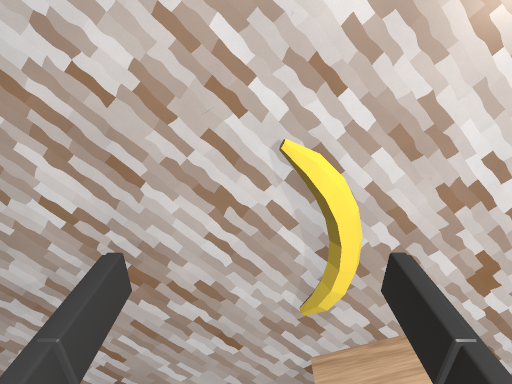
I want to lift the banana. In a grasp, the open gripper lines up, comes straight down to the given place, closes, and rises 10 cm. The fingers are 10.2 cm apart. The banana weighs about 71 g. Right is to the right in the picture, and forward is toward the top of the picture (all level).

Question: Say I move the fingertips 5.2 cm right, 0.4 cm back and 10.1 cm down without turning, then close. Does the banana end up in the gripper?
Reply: No

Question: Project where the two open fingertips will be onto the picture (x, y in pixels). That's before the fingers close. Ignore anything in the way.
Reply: (257, 184) and (394, 184)

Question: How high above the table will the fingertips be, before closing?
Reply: 2.0 cm

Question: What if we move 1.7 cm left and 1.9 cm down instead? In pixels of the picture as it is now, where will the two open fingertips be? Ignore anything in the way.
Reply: (108, 244) and (330, 244)

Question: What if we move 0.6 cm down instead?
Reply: (134, 261) and (377, 262)
